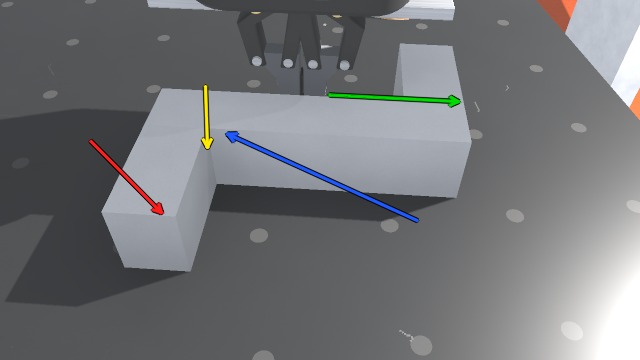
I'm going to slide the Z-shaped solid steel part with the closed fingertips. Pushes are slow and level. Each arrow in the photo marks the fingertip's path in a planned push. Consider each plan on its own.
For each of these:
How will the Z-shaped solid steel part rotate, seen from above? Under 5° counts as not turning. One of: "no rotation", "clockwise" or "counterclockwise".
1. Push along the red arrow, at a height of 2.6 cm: counterclockwise
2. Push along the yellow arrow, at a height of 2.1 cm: counterclockwise
